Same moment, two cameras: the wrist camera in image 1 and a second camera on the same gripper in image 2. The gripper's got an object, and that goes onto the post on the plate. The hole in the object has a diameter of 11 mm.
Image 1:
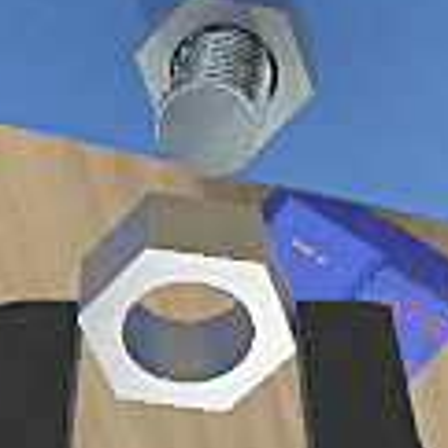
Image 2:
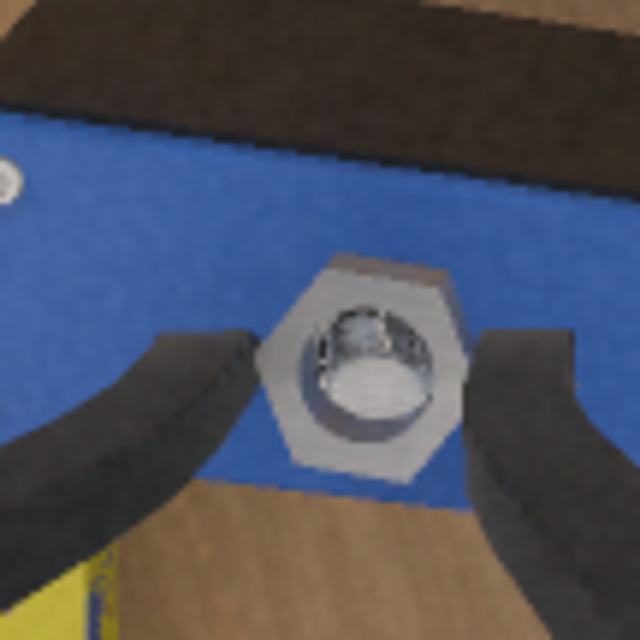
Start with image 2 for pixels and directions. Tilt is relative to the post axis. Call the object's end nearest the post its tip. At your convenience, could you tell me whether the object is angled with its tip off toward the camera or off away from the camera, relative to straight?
Away

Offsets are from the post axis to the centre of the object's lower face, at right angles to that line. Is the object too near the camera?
Yes

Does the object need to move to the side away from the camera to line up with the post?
Yes

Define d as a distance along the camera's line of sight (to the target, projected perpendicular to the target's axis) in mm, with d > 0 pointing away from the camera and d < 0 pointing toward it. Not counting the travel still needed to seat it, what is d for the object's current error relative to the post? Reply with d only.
-8.3

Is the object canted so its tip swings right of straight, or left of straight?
Right

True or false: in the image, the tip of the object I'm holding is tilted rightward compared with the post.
True
